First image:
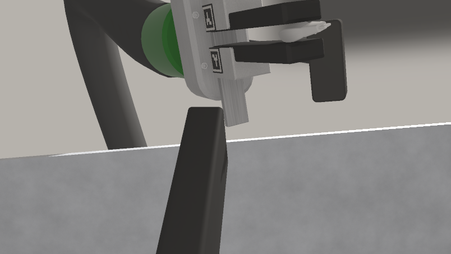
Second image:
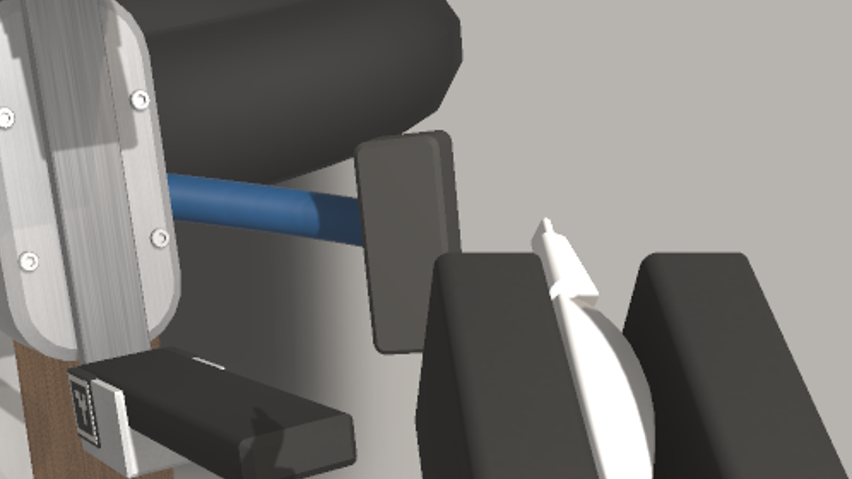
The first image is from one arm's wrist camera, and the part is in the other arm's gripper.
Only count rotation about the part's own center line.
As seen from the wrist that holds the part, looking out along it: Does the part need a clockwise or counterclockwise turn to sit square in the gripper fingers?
counterclockwise
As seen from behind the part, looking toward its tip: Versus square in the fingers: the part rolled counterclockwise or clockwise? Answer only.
clockwise
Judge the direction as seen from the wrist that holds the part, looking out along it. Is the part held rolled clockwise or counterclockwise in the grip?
clockwise
